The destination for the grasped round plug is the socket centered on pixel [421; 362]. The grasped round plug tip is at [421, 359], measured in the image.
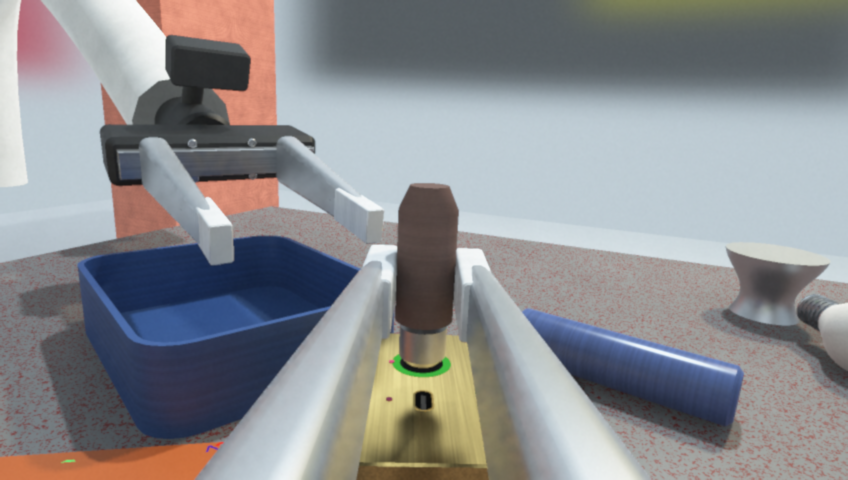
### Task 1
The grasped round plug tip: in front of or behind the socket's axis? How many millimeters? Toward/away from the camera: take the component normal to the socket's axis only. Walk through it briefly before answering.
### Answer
Tip at [421, 359], socket at [421, 362]
Gap along the axis ≈ 9.9 mm
Pushed straight in, it lands at [420, 388]
Its miss has a component of 25.4 px toward the viewer
Scale that way ≈ 1.46 px/mm
Offset = 25.4 / 1.46 = 17.4 mm
Answer: in front, 17.4 mm
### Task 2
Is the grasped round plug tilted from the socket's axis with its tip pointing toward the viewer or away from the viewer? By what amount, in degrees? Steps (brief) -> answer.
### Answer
Tip at [421, 359]
50 mm back along its center line: [429, 202]
If it were straight, that would be at [429, 202]
The difference has a component of 0.0 px away from the viewer
At about 0.56 px/mm, that's 0.0 / 0.56 = 0.0 mm
Its rear end leans asin(0.0 / 50) = 0° that way
Answer: 0 degrees
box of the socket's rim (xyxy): [399, 353, 443, 373]
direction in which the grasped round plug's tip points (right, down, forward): [-0.04, 0.97, 0.24]
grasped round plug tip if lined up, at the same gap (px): [422, 336]
